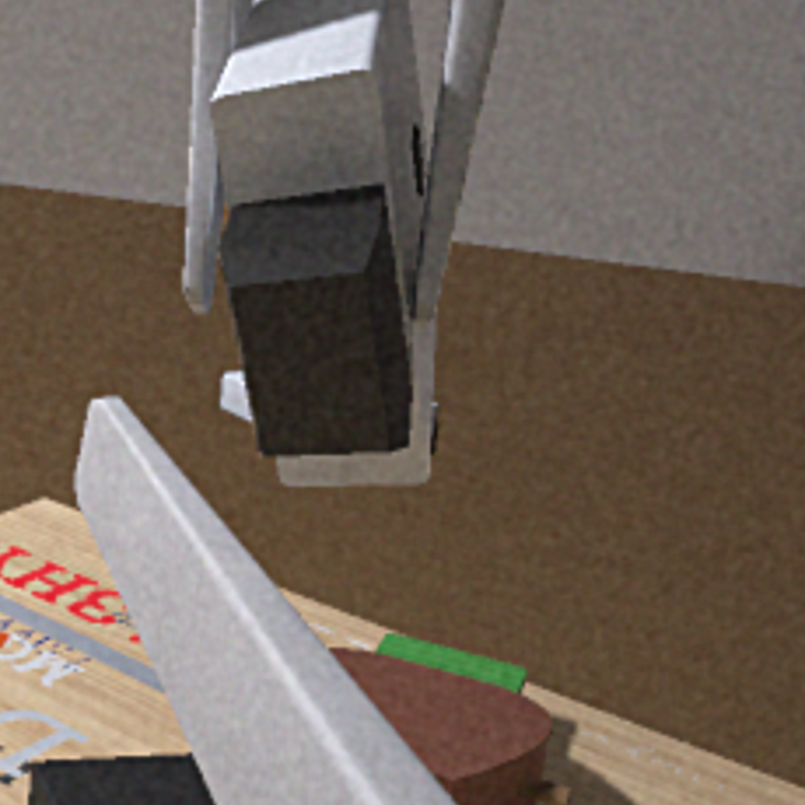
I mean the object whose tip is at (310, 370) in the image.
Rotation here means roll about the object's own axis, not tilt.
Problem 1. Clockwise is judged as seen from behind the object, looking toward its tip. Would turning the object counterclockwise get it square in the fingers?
Yes
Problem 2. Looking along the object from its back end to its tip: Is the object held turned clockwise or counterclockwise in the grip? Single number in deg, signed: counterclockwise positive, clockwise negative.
-12
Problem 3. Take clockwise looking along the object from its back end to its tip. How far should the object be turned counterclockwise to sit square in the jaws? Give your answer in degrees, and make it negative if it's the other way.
12
